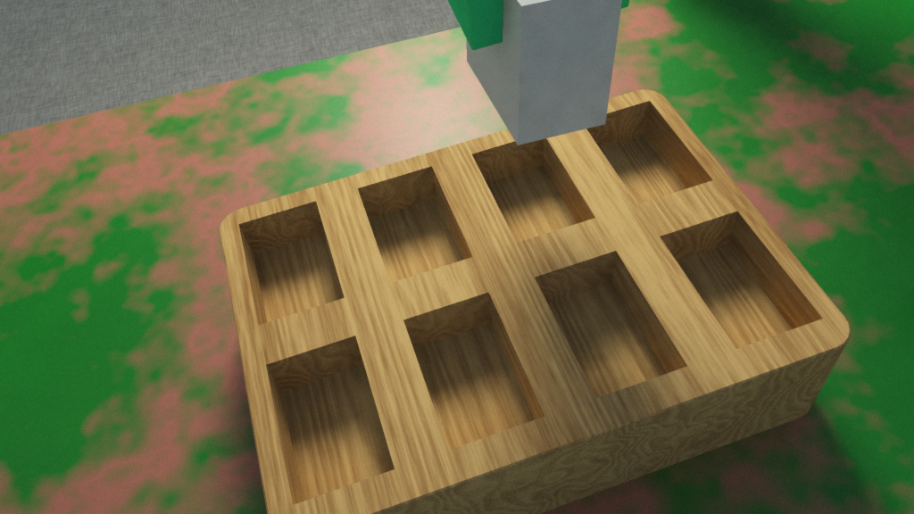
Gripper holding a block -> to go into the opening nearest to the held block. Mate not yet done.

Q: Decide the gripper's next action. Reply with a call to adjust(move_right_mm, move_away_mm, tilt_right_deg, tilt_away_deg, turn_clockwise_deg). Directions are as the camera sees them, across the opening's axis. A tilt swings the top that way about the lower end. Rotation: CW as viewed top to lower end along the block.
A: adjust(-1.5, 0.9, -3, -3, 0)
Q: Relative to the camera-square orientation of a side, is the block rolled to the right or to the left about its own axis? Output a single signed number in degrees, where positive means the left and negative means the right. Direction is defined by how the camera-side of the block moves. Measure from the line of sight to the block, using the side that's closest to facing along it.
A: -23
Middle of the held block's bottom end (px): (532, 91)
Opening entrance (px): (530, 184)
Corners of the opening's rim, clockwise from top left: (471, 154), (542, 132), (595, 217), (516, 242)
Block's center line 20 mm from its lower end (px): (535, 35)
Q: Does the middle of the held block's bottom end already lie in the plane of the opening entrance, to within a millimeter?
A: No
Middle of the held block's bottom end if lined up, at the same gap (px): (527, 89)
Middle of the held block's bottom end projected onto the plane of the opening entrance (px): (534, 186)
